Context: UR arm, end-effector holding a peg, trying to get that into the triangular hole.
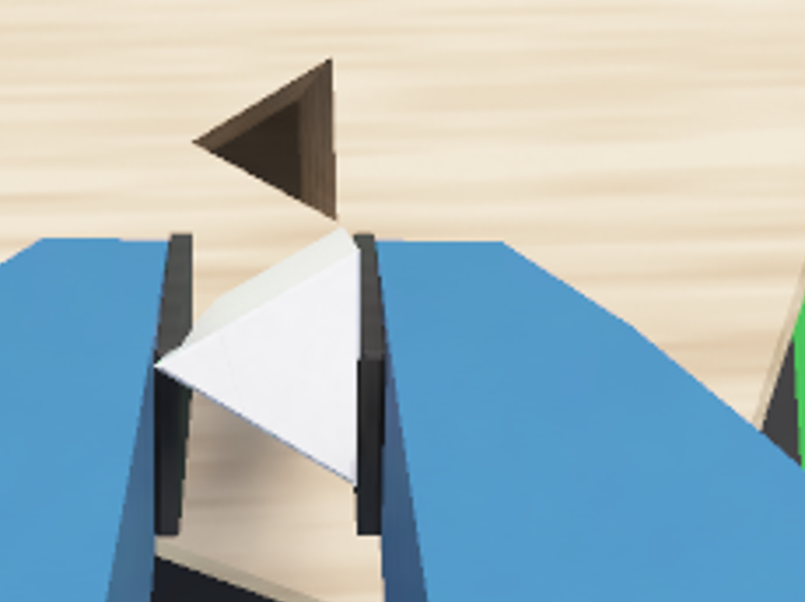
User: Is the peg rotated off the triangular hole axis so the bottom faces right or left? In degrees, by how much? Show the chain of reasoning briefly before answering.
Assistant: Bottom at (300, 297)
50 mm back along its center line: (294, 335)
If it were straight, that would be at (364, 287)
The difference has a component of 68.6 px left
At about 15.61 px/mm, that's 68.6 / 15.61 = 4.4 mm
Its tail end leans asin(4.4 / 50) = 5° that way, so its bottom points right
Answer: right, 5°
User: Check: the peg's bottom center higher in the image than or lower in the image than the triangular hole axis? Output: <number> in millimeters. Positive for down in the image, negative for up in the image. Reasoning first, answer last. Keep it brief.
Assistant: Bottom at (300, 297), triangular hole at (286, 139)
Gap along the axis ≈ 3.2 mm
Pushed straight in, it lands at (297, 298)
Its miss has a component of 158.1 px down in the image
Scale that way ≈ 11.44 px/mm
Offset = 158.1 / 11.44 = 13.8 mm
Answer: 13.8
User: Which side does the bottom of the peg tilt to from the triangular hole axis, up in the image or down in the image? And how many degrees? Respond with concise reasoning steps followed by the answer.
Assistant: Bottom at (300, 297)
50 mm back along its center line: (294, 335)
If it were straight, that would be at (364, 287)
The difference has a component of 48.1 px down in the image
At about 15.88 px/mm, that's 48.1 / 15.88 = 3.0 mm
Its tail end leans asin(3.0 / 50) = 3° that way, so its bottom points up in the image
Answer: up, 3°
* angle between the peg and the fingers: 21°
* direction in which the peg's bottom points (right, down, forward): [-0.04, 0.11, 0.99]
